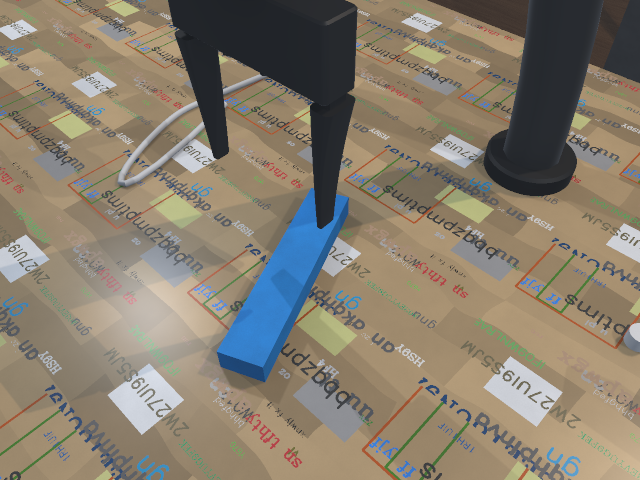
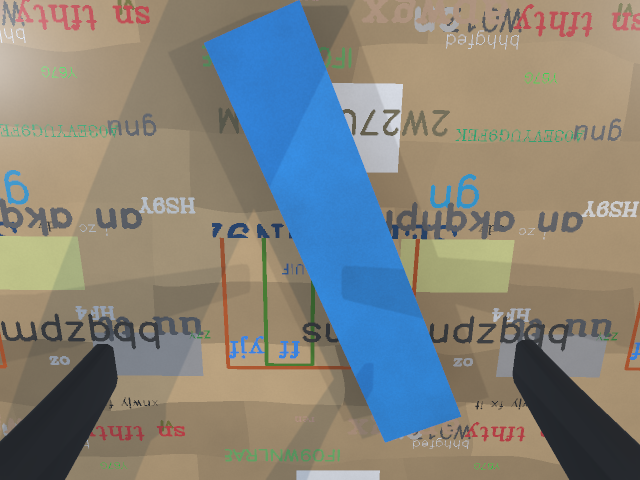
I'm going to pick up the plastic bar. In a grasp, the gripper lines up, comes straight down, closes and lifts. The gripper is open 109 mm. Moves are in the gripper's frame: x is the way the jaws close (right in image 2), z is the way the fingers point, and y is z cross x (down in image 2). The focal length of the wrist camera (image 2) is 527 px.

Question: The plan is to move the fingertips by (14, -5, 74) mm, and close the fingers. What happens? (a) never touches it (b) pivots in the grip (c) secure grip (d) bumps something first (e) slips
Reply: a
